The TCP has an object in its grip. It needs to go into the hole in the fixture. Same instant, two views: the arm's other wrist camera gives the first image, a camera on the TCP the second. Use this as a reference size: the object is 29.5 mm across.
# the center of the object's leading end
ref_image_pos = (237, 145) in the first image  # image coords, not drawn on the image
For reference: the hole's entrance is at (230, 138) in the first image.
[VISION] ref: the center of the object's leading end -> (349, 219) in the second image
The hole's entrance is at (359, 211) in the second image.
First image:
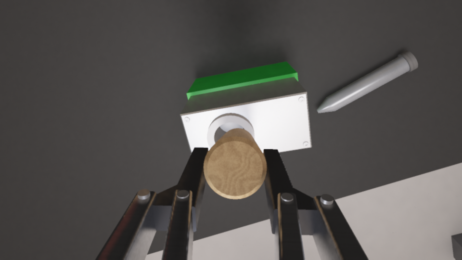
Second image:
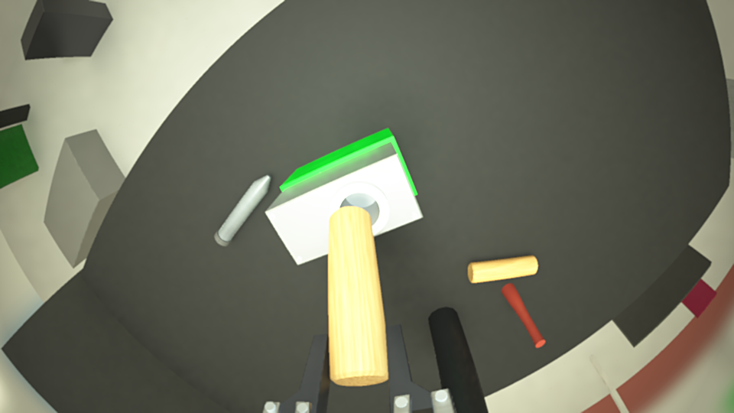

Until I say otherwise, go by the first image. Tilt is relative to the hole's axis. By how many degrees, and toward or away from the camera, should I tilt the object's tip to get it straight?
21.1 degrees, toward the camera.

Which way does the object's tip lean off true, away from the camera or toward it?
Away

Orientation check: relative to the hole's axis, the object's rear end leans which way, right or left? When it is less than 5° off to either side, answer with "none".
none
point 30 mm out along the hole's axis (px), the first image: (229, 154)
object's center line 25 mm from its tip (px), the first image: (237, 148)
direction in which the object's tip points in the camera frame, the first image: [0.04, -0.04, 1.00]
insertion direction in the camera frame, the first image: [0.03, -0.40, 0.92]
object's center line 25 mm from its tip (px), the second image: (351, 247)
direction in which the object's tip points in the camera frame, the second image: [-0.09, -0.68, 0.73]
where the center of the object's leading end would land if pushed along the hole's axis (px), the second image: (351, 212)
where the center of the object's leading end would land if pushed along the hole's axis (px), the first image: (237, 138)
